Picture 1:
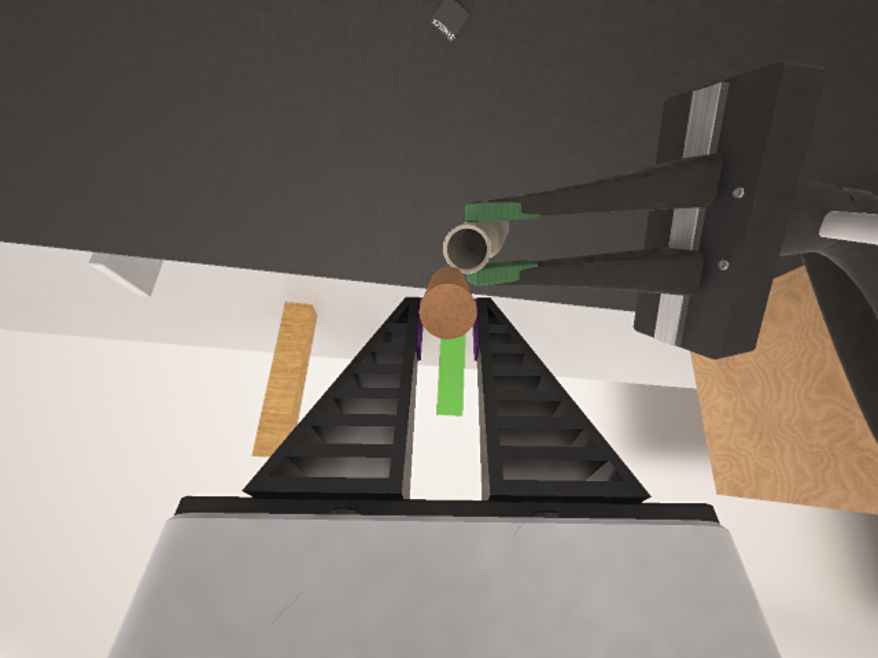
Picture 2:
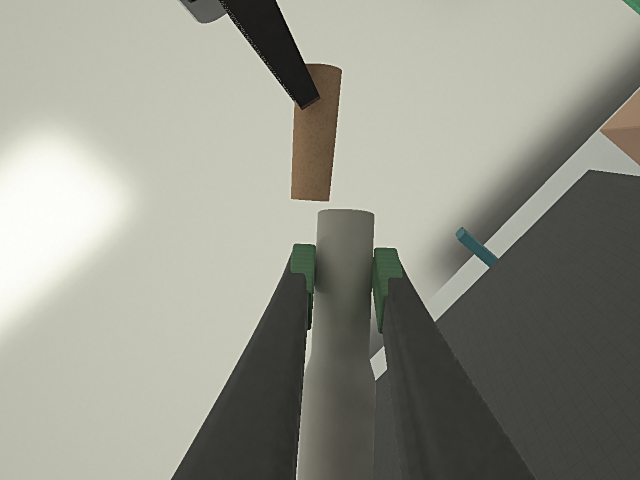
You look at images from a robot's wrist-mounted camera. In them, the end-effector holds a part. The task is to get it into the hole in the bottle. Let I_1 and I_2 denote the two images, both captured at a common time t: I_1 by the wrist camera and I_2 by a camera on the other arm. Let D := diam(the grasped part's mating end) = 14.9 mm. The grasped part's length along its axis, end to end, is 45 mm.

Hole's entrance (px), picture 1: [466, 249]
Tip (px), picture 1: [448, 283]
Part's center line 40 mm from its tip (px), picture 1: [448, 307]
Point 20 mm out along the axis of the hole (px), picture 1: [458, 256]
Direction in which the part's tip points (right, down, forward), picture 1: [0.01, -0.30, 0.95]
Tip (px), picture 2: [309, 200]
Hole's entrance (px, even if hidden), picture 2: [346, 213]
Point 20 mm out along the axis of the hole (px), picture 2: [348, 155]
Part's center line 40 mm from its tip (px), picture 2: [318, 84]
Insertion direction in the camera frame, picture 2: [-0.05, 0.99, -0.09]
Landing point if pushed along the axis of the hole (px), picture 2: [309, 214]
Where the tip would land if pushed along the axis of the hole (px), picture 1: [450, 281]
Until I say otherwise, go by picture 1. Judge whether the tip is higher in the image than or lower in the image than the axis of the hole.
Lower
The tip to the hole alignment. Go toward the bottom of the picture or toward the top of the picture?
Up
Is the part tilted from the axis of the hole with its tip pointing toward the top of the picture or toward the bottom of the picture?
Down
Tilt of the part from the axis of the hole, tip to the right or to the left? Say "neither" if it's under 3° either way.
Left
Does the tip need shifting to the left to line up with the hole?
No
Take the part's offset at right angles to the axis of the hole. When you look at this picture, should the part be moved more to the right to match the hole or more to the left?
right
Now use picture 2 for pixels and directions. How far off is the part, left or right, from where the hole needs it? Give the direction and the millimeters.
12.7 mm left
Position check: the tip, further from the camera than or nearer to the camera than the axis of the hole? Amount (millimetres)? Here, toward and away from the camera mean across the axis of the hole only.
Further, 6.8 mm
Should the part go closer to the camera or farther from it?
Closer
